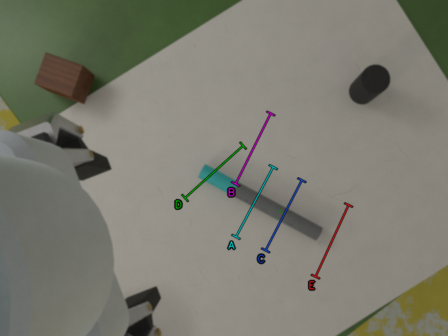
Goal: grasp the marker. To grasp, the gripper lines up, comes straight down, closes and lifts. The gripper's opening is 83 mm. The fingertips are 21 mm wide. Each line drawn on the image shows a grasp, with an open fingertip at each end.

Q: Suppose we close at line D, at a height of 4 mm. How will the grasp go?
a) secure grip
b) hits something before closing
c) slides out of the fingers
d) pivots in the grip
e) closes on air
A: a
